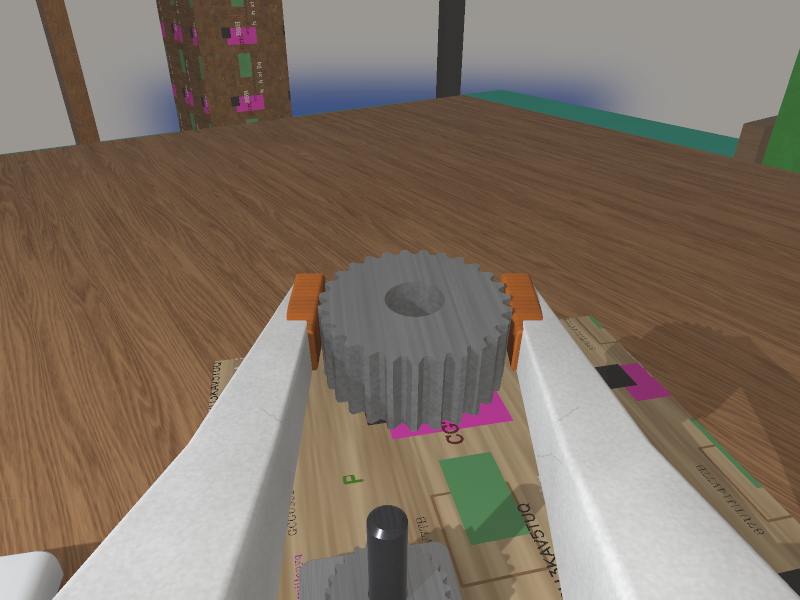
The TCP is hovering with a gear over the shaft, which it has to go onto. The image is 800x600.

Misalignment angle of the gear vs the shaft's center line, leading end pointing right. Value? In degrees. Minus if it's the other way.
0
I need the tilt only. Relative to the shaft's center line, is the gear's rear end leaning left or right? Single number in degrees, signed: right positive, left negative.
0
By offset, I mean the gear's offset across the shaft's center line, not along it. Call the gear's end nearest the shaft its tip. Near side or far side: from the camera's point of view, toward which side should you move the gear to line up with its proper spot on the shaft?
Far side
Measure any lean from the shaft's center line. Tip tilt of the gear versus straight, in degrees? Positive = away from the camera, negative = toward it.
+6°
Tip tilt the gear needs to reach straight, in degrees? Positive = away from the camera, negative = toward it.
-6°
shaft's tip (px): (387, 517)
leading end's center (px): (413, 363)
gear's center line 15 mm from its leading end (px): (414, 317)
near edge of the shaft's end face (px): (386, 530)
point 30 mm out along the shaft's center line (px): (386, 450)
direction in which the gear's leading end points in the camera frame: [0.00, 0.81, 0.58]
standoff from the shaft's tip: 66.6 mm
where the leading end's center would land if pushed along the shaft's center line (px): (409, 533)
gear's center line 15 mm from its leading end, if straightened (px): (414, 313)
